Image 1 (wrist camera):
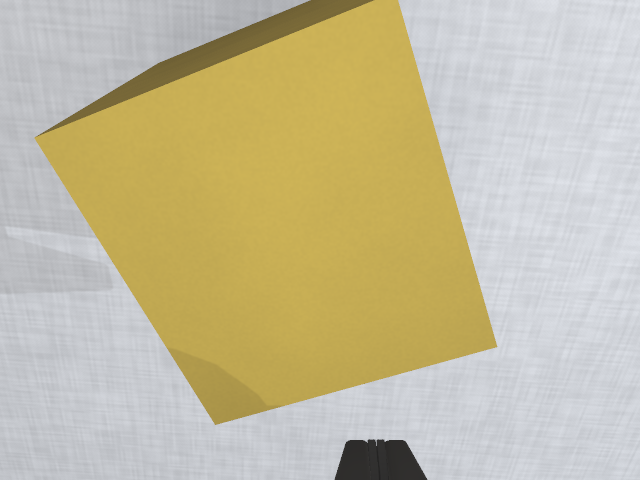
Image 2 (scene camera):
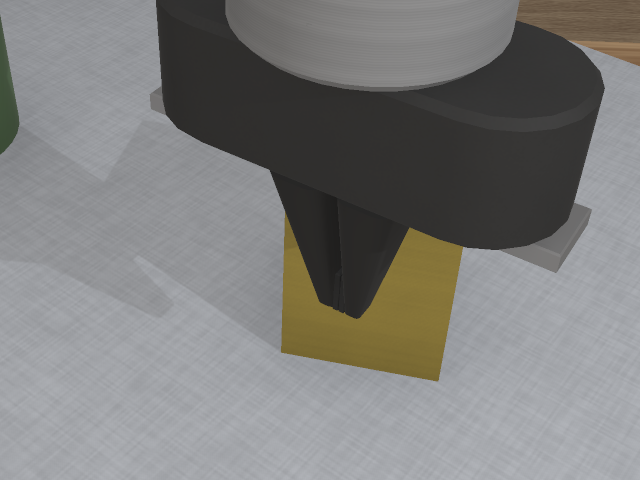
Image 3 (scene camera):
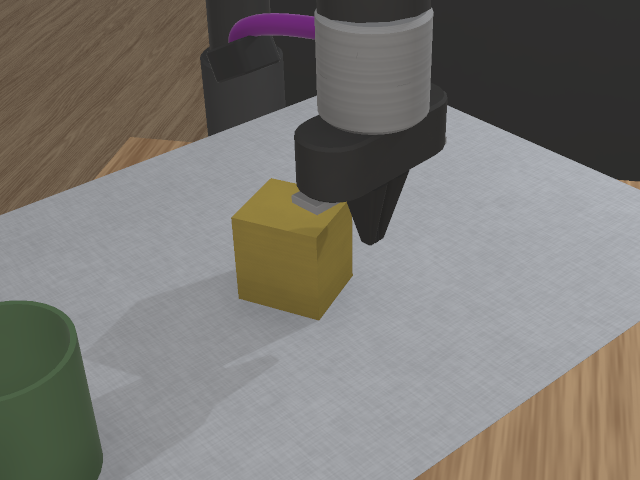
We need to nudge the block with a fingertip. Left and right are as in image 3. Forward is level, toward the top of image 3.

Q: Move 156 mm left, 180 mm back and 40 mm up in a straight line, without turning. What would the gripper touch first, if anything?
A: Nothing
